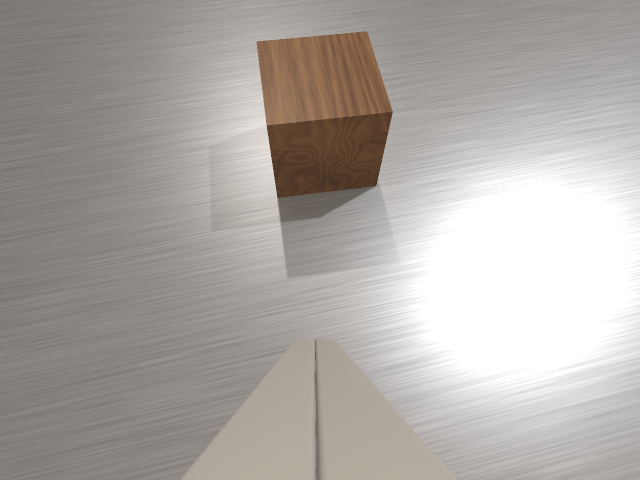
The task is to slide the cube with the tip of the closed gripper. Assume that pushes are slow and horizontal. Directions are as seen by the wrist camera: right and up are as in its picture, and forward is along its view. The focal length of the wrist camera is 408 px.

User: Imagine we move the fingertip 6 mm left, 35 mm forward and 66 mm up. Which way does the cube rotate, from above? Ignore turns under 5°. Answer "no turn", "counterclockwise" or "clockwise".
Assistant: clockwise
